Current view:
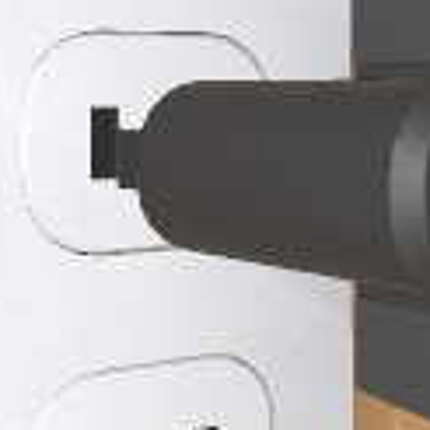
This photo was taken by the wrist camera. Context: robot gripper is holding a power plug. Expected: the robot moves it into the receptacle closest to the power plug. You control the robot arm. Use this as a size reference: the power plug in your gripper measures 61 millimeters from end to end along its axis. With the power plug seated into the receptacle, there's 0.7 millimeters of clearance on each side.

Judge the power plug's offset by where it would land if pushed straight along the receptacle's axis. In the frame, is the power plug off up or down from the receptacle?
down
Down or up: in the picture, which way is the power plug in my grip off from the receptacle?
down
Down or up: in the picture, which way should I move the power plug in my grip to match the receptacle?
up
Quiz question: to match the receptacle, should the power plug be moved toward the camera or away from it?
Away from it
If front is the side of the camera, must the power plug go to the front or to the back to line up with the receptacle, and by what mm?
To the back, 1.9 mm.
